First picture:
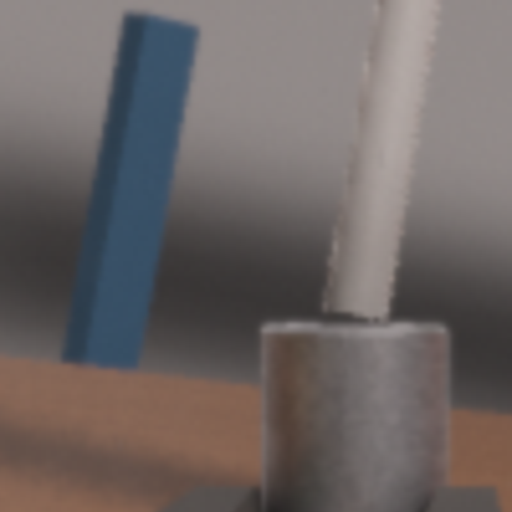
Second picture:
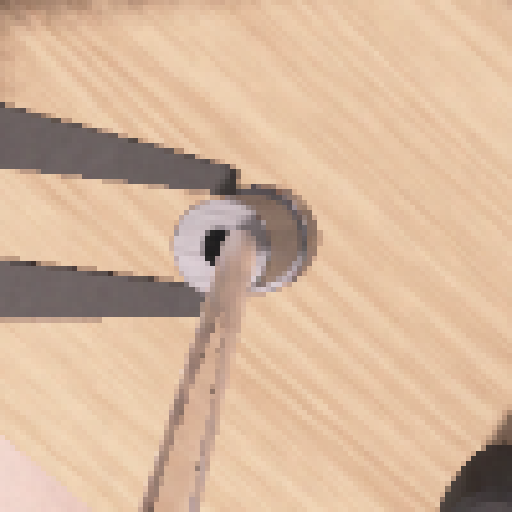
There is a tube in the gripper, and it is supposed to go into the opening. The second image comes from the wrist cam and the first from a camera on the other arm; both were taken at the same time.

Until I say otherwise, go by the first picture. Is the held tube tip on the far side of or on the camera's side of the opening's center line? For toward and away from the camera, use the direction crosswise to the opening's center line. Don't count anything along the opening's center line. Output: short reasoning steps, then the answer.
Tip at (354, 316), opening at (354, 326)
Gap along the axis ≈ 0.7 mm
Pushed straight in, it lands at (354, 324)
Its miss has a component of 1.4 px away from the camera
Scale that way ≈ 0.42 px/mm
Offset = 1.4 / 0.42 = 3.3 mm
Final answer: Far side
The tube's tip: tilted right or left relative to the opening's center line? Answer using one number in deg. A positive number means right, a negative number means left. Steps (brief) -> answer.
Tip at (354, 316)
20 mm back along its center line: (391, 96)
If it were straight, that would be at (353, 88)
The difference has a component of 38.8 px right
At about 11.42 px/mm, that's 38.8 / 11.42 = 3.4 mm
Its tail end leans asin(3.4 / 20) = 10° that way, so its tip points left
Final answer: -10
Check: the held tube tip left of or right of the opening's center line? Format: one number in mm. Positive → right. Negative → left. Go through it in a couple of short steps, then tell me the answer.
Tip at (354, 316), opening at (354, 326)
Gap along the axis ≈ 0.7 mm
Pushed straight in, it lands at (354, 324)
Its miss has a component of 0.3 px left
Scale that way ≈ 11.52 px/mm
Offset = 0.3 / 11.52 = 0.0 mm
Final answer: 0.0
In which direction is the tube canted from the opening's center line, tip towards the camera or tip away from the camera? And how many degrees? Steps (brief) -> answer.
If it were straight, the tube would be seen about 88° from end-on
It's seen about 94° from end-on
Its tail end leans 94 - 88 = 6° away from the camera, so its tip points towards the camera
Final answer: Towards, 6°
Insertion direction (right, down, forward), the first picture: [-0.01, 1.00, 0.08]
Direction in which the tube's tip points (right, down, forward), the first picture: [-0.16, 0.99, -0.05]
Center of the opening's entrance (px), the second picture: (221, 247)
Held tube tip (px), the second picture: (240, 246)
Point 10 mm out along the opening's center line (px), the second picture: (209, 250)
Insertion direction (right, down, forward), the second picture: [0.04, -0.18, 0.98]
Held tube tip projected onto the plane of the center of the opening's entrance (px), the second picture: (241, 246)
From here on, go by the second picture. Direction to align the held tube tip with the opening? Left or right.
Left
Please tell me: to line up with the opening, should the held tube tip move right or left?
Left
